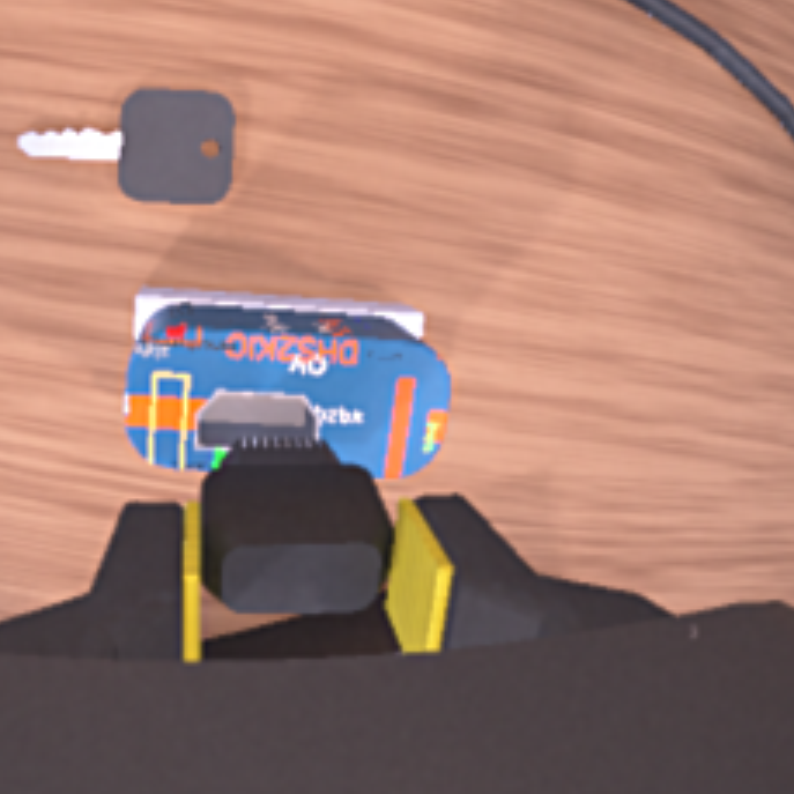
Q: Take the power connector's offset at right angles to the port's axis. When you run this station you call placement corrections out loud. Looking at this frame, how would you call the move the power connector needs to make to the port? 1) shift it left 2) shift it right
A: 1
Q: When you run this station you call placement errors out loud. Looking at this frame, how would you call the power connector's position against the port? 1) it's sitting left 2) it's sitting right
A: 2
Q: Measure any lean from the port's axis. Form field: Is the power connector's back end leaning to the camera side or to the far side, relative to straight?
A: The back end leans 4° to the far side.
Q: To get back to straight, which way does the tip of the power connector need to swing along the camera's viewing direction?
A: Away from the camera
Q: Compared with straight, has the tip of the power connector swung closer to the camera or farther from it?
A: closer
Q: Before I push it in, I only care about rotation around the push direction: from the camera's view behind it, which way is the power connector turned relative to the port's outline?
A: Counterclockwise
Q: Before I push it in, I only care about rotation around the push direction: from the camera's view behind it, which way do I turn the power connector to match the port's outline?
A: Clockwise
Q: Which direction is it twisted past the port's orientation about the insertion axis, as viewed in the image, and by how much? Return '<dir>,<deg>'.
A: counterclockwise,4
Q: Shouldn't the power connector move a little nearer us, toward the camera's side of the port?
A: Yes
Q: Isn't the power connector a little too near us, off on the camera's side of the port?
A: No
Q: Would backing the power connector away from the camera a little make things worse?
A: Yes
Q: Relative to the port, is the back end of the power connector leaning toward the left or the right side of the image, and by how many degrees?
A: Toward the left side, 2 degrees
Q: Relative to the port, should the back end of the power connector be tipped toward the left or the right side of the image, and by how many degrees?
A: Toward the right side, 2 degrees
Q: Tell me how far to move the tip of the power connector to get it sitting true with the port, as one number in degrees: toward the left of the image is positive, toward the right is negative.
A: 2°
